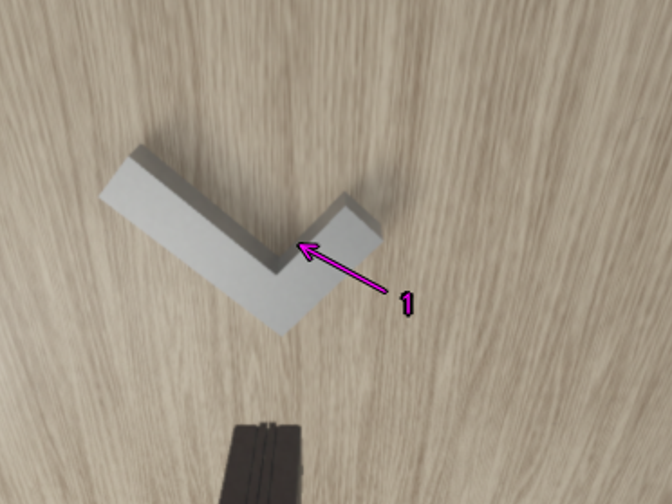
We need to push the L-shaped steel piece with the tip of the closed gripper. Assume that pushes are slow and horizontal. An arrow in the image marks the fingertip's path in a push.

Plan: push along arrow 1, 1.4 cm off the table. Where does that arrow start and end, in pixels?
From (385, 291) to (300, 245)

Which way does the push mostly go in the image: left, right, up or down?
left

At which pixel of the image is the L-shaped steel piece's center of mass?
(250, 246)

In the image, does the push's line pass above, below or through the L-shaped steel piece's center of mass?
Above it

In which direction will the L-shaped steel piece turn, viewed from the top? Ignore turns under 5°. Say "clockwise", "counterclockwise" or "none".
counterclockwise
